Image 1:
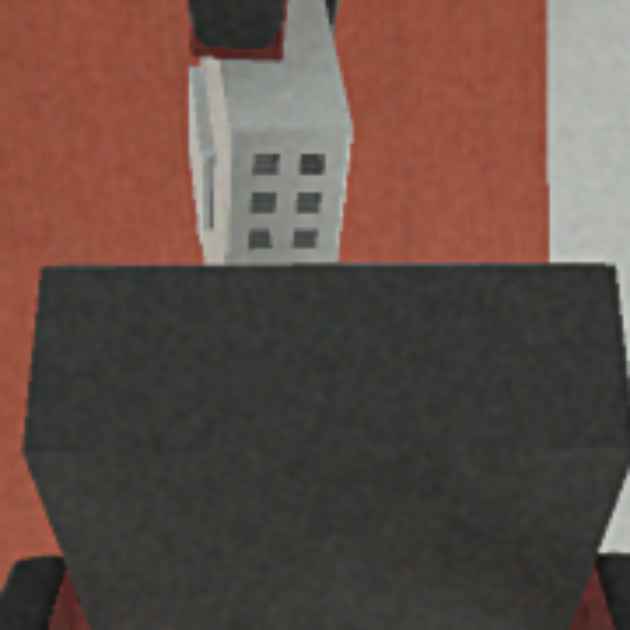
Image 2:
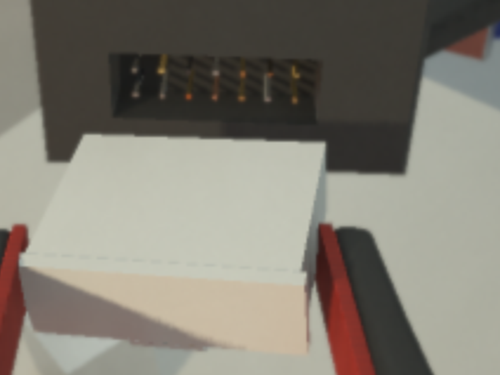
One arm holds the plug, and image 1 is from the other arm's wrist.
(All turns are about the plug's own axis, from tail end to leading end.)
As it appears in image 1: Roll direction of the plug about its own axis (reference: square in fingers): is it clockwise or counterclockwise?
Clockwise
